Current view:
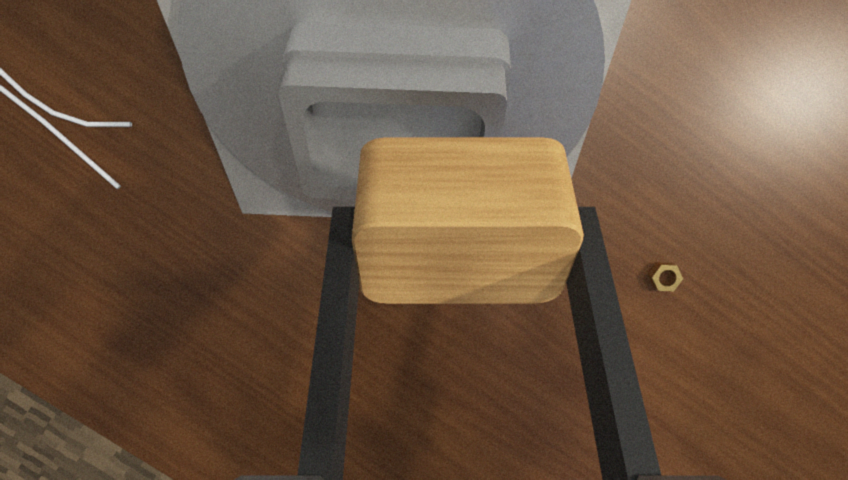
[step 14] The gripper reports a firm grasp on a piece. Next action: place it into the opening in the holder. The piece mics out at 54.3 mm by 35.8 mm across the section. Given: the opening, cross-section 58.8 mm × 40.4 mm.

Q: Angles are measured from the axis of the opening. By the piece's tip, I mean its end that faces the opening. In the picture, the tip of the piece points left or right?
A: left
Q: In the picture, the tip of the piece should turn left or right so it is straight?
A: right
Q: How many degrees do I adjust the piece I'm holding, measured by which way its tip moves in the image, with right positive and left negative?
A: 2°
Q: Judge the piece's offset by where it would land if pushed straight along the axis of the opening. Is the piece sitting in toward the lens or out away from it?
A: in
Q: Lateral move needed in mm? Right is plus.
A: -21 mm
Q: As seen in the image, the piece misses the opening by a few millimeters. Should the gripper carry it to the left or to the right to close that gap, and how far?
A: To the left, 21 mm
